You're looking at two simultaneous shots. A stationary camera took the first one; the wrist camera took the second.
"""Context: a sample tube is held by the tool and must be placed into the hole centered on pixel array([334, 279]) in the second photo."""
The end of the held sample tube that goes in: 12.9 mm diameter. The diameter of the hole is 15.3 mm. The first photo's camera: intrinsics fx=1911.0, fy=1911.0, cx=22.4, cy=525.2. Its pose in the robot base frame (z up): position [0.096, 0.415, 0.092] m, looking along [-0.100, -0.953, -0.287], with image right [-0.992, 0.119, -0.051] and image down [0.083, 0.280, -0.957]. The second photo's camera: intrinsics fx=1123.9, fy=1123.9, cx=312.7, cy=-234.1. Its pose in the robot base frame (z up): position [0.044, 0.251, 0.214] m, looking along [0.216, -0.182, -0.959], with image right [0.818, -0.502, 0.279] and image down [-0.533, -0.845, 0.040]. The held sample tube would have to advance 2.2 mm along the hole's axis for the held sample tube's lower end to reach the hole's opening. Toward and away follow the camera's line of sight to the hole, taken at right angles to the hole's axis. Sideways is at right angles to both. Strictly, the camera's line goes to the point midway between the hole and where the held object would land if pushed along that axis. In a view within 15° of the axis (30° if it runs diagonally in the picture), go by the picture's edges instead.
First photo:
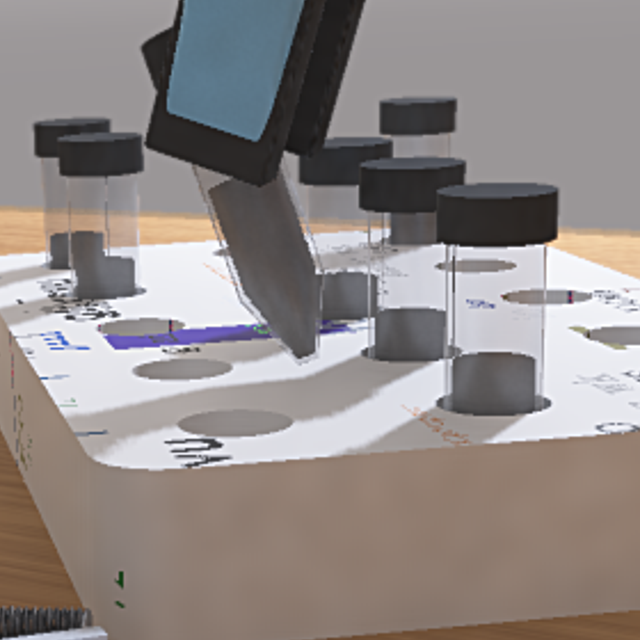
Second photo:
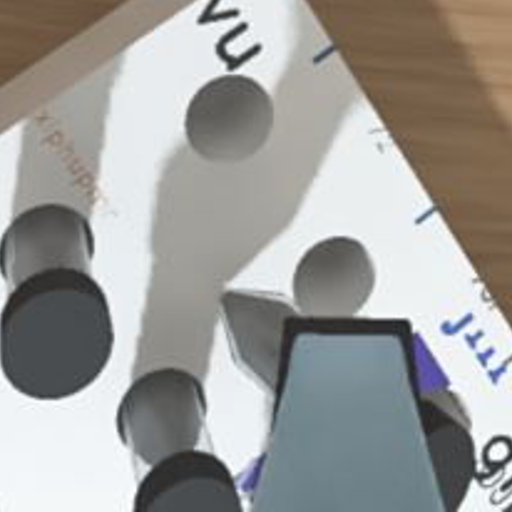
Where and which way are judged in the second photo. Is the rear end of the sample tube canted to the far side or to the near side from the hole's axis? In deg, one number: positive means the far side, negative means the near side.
+14

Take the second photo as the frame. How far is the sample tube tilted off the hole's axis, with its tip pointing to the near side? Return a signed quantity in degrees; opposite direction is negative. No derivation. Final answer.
+14

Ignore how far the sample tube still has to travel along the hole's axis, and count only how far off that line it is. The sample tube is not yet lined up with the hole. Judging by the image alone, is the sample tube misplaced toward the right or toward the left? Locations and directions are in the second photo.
Toward the left

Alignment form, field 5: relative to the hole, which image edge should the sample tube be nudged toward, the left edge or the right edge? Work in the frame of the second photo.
Right edge

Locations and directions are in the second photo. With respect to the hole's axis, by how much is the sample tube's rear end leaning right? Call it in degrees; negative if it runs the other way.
+17

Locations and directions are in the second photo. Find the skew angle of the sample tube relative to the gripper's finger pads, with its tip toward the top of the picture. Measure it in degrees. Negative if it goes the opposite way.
+8

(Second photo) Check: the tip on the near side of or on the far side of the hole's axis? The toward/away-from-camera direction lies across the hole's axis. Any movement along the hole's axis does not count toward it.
near side

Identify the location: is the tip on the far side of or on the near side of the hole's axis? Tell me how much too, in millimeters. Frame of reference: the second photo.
near side, 10 mm

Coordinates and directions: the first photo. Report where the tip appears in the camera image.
(308, 361)

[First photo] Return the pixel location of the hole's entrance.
(181, 369)

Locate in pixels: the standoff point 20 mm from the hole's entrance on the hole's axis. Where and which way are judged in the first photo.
(178, 236)

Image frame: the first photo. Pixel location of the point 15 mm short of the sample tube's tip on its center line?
(273, 263)

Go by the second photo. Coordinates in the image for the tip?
(224, 296)

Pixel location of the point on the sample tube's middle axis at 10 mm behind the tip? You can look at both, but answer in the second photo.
(258, 326)

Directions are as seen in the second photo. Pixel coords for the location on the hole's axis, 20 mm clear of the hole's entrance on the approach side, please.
(372, 340)

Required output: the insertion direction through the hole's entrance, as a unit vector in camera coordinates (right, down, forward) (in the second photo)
[-0.28, -0.04, 0.96]

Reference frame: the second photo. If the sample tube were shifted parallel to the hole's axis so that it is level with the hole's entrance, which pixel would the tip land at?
(222, 290)

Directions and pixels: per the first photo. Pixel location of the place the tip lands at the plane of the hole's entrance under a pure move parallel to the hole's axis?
(308, 376)

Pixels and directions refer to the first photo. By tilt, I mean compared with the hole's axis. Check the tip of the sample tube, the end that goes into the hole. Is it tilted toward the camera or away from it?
Toward the camera

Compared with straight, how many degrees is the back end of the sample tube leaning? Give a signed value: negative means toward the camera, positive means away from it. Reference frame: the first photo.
+12°
